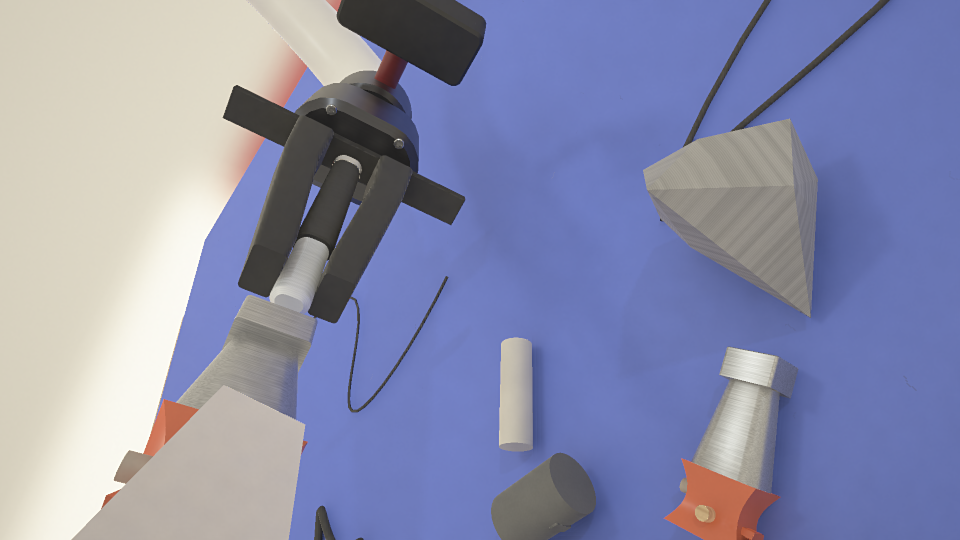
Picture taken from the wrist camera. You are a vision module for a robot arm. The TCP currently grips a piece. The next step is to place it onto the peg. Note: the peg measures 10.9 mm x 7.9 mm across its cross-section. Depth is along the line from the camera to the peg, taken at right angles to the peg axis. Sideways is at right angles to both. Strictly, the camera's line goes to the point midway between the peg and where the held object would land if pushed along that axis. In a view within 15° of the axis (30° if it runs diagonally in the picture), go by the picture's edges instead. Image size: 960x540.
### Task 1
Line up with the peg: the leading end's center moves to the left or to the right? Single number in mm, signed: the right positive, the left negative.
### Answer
0.9

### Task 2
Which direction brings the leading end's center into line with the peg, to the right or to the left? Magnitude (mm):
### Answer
0.9 mm right

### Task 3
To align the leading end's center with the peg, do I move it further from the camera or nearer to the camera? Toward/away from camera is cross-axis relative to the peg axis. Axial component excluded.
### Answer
nearer

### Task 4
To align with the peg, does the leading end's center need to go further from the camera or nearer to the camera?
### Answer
nearer

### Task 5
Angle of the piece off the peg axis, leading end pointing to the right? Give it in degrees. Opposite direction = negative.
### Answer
-1

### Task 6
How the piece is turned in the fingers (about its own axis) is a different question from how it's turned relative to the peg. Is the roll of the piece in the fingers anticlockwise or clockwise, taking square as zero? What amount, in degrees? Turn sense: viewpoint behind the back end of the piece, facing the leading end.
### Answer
7° anticlockwise

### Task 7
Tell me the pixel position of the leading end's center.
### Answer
(273, 329)

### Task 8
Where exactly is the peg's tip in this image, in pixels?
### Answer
(288, 303)

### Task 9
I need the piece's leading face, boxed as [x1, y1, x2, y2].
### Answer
[228, 292, 319, 363]

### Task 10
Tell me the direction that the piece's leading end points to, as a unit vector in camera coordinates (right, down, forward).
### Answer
[-0.11, -0.45, 0.89]

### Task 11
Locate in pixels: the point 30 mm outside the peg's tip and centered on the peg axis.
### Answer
(258, 374)

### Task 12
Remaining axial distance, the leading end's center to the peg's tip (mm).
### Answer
10.8 mm

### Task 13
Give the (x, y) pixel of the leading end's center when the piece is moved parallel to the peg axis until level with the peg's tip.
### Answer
(283, 307)

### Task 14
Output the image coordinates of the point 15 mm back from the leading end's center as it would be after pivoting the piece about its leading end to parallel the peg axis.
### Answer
(257, 366)

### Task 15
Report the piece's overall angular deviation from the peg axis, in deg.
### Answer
1
